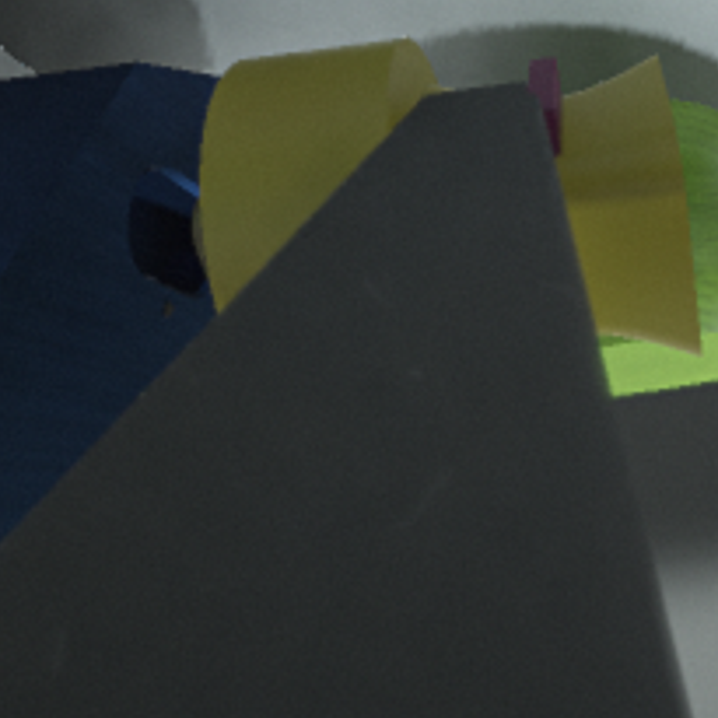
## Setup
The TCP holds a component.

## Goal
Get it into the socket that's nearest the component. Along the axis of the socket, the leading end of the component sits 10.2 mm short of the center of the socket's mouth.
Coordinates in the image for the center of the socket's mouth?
[180, 232]
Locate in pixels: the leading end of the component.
[225, 254]
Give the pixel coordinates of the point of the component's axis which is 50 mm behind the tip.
[567, 211]
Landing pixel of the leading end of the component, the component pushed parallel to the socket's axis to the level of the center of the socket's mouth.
[154, 263]
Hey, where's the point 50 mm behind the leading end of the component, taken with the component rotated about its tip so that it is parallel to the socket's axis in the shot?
[568, 209]
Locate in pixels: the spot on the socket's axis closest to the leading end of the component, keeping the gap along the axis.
[246, 224]
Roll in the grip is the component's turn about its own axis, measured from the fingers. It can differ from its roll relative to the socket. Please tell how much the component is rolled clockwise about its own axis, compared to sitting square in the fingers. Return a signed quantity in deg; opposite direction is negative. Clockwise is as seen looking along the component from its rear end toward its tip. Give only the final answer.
0
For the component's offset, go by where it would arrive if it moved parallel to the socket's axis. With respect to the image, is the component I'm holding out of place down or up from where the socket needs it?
down
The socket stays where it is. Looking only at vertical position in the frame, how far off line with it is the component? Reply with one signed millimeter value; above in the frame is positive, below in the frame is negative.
-3.9 mm
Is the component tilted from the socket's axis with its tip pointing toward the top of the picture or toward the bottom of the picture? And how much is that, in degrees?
0°
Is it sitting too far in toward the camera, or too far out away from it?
Too far in toward the camera
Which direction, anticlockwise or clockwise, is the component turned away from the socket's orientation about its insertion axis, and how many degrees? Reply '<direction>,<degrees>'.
clockwise,35
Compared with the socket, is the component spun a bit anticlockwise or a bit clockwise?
clockwise
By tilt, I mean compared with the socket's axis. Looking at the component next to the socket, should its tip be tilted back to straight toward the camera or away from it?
Its tip should be tilted back toward the camera.
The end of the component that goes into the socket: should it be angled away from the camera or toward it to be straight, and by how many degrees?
Toward the camera, 3°
